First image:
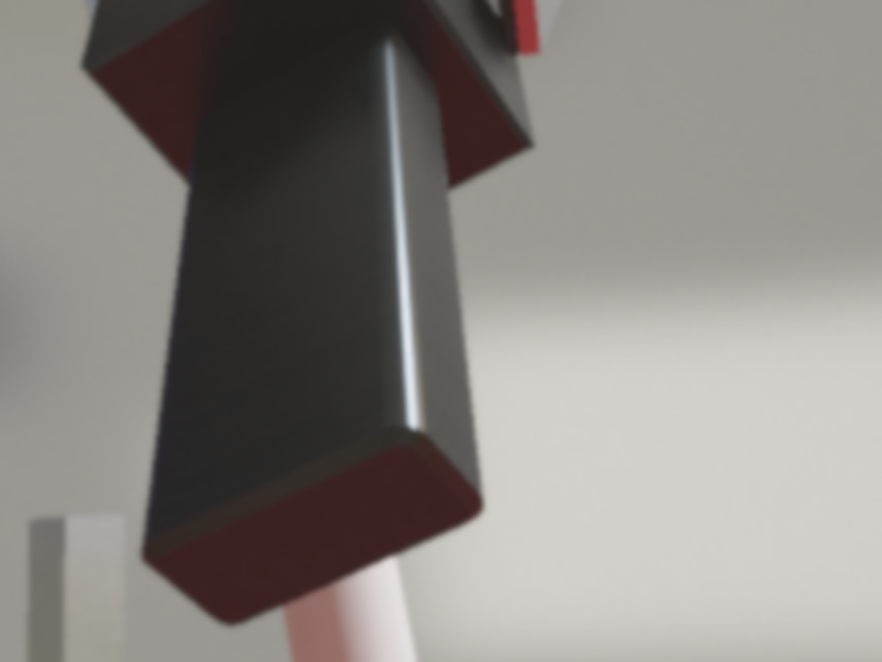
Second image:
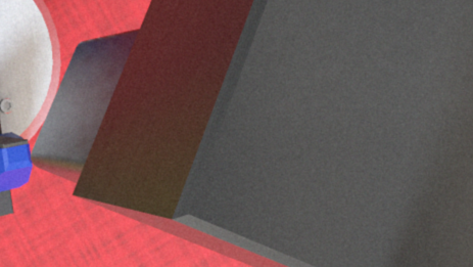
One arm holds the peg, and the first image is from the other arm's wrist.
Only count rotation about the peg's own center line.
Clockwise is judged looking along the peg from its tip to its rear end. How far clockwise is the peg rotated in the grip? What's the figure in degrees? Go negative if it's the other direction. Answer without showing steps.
-23.1
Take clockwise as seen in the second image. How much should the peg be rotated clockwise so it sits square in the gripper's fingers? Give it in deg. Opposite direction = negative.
-23.1
